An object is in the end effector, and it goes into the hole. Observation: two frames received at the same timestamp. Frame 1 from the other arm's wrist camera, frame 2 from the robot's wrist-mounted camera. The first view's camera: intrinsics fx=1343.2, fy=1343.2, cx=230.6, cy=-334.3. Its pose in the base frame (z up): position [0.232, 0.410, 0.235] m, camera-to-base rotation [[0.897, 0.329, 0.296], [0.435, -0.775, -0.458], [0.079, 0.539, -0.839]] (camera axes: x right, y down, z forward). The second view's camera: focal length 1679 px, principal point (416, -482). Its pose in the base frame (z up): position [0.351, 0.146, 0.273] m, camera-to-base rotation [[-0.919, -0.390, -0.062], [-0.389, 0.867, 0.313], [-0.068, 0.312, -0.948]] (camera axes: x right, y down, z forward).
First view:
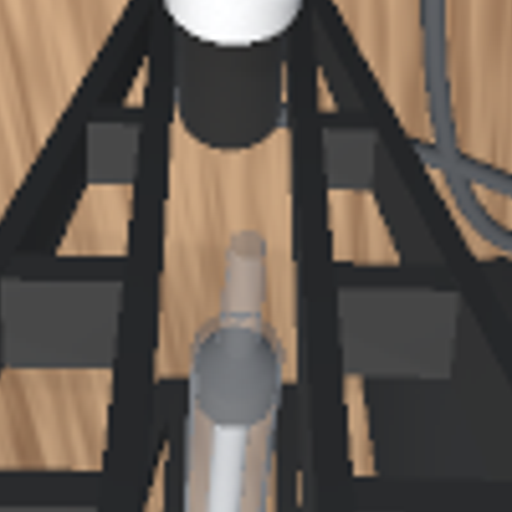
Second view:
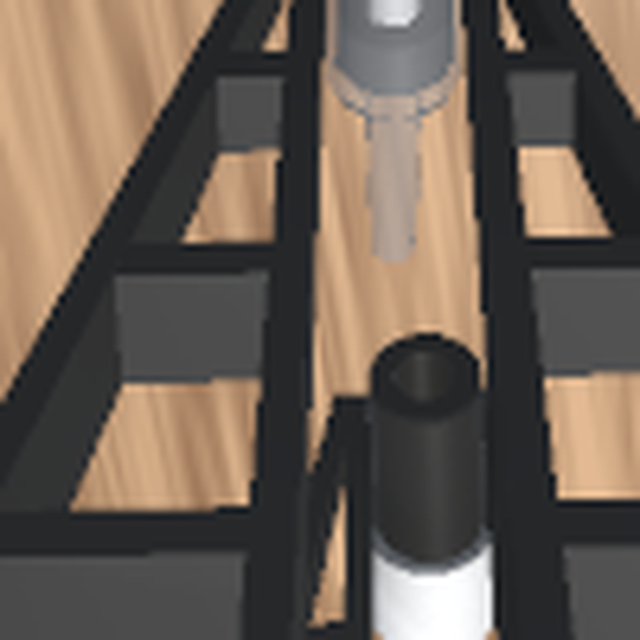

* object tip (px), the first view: (247, 244)
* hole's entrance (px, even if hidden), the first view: (229, 108)
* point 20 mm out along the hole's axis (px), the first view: (226, 208)
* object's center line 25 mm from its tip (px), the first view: (236, 363)
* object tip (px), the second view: (393, 244)
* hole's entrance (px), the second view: (425, 375)
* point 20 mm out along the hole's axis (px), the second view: (420, 232)
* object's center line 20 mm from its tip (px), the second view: (393, 96)
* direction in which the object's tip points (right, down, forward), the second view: [0.00, 0.93, 0.38]
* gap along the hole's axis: 21.9 mm
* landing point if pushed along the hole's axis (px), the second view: (400, 404)
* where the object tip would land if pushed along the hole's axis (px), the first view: (252, 135)

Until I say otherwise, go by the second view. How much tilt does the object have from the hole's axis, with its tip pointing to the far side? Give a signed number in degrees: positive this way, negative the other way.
+4

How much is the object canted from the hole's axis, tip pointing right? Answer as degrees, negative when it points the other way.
-2

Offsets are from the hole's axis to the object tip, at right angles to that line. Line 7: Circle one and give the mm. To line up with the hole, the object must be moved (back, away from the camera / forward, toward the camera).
Back, away from the camera, 3.9 mm

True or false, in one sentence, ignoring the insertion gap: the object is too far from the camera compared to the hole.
False, it is not too far from the camera.
